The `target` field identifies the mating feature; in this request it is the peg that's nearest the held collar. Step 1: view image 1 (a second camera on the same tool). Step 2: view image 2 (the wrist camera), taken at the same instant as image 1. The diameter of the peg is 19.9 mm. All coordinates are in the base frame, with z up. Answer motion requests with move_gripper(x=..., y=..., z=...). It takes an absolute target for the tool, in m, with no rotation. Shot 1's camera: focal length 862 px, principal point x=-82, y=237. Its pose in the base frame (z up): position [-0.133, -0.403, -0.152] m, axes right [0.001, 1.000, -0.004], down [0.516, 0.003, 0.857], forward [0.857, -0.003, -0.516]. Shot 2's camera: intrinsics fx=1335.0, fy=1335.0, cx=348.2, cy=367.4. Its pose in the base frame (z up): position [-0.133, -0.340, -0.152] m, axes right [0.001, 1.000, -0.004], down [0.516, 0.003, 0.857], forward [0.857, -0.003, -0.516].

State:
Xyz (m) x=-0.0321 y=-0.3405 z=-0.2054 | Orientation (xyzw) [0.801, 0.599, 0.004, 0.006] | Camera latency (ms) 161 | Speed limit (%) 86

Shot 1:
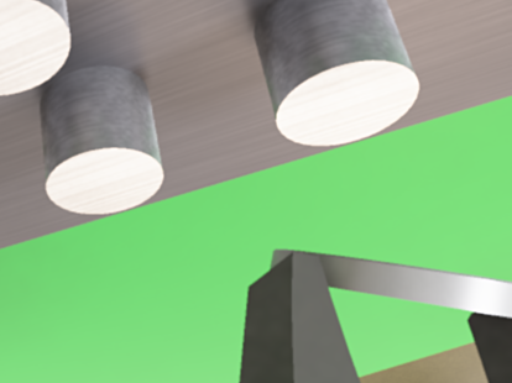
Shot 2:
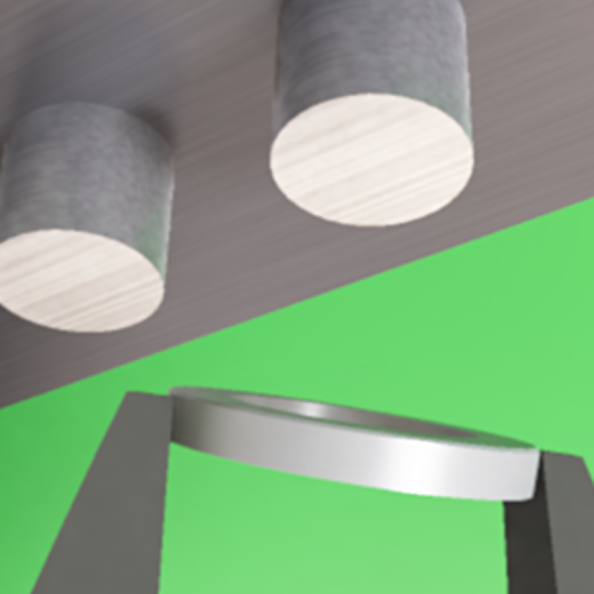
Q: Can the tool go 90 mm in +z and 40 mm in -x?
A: move_gripper(x=-0.0721, y=-0.3405, z=-0.1154)
